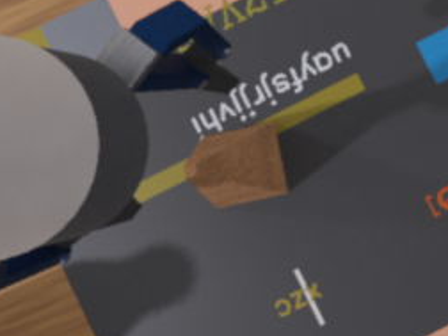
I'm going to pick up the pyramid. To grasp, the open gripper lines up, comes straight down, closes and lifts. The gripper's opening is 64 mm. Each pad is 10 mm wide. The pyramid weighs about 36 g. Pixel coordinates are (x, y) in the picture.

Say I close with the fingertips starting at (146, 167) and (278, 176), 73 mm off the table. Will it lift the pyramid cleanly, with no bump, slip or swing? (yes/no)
yes
